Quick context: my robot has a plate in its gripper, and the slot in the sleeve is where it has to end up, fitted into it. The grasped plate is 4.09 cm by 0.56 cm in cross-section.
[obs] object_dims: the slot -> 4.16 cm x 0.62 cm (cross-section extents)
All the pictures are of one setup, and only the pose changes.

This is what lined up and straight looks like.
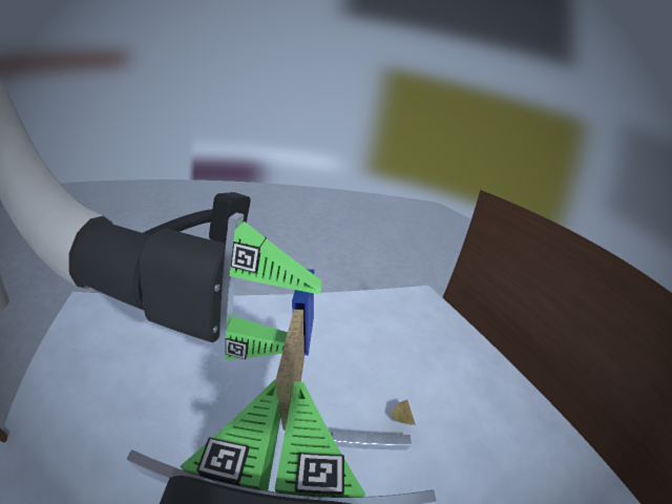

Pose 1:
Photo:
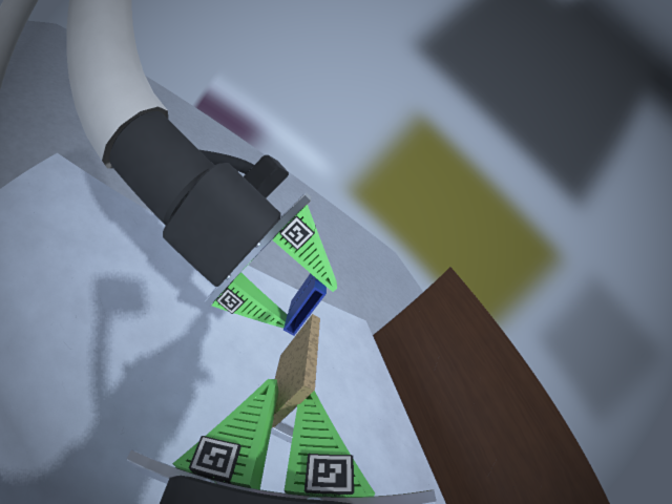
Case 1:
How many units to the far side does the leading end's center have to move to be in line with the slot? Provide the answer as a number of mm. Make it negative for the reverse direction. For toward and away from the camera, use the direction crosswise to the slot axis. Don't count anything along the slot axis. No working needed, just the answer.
0.0
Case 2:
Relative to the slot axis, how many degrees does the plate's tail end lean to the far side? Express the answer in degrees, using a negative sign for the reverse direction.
0
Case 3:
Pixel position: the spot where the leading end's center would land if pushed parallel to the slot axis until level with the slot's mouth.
(303, 313)
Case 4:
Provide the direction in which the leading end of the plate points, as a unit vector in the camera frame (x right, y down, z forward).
[0.00, -0.32, 0.95]
